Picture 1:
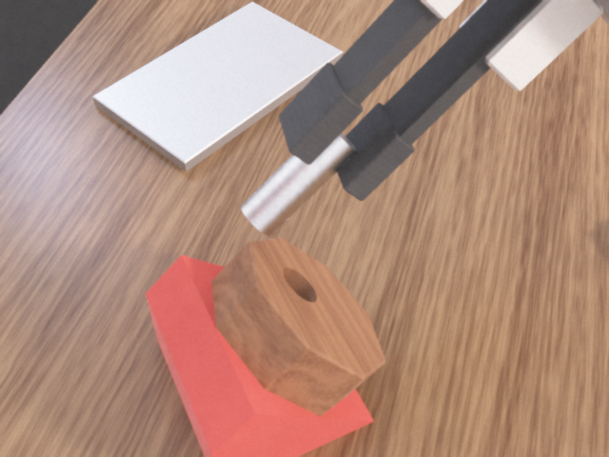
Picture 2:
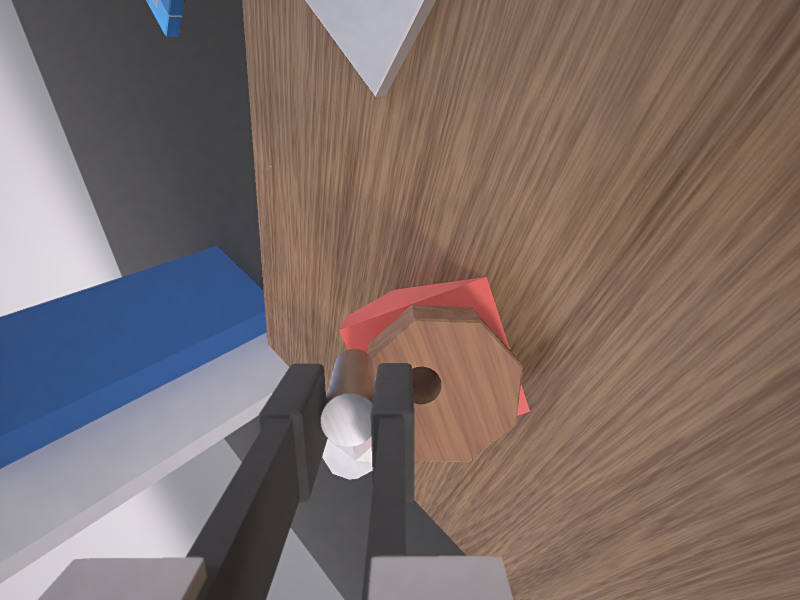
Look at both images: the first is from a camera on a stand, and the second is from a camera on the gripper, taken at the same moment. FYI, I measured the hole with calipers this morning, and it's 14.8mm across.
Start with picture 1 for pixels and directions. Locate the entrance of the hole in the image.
(300, 284)
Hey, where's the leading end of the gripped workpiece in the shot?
(256, 220)
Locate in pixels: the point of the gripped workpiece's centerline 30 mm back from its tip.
(323, 154)
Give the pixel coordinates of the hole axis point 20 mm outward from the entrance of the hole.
(341, 243)
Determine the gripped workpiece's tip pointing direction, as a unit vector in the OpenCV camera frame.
[-0.71, 0.68, 0.21]
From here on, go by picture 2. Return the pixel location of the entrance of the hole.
(421, 385)
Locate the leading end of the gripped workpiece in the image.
(354, 368)
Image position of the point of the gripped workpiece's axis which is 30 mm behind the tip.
(350, 405)
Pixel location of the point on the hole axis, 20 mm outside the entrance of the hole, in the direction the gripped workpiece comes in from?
(424, 414)
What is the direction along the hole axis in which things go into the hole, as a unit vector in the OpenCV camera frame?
[-0.01, -0.24, 0.97]
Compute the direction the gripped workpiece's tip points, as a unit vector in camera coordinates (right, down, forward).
[-0.09, -0.16, 0.98]
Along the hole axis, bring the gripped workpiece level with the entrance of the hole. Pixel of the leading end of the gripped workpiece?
(356, 360)
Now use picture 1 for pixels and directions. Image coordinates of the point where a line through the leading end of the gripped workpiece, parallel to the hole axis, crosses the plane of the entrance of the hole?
(242, 235)
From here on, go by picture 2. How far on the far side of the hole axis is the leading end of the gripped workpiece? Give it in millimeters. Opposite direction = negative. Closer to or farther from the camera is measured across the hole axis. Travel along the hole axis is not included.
-8.3
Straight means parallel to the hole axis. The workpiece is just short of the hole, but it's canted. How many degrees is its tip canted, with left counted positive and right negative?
+5°
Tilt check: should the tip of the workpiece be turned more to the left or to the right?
right
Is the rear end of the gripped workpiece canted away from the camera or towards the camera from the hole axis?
towards
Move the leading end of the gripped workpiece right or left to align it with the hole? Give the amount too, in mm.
right, 23.4 mm
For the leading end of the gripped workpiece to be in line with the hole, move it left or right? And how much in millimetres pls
right, 23.4 mm
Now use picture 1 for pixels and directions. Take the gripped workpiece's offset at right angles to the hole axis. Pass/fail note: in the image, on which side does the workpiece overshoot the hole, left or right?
Left
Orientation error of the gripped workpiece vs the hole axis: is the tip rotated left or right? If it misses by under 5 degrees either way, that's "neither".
neither
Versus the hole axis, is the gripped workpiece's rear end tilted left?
no
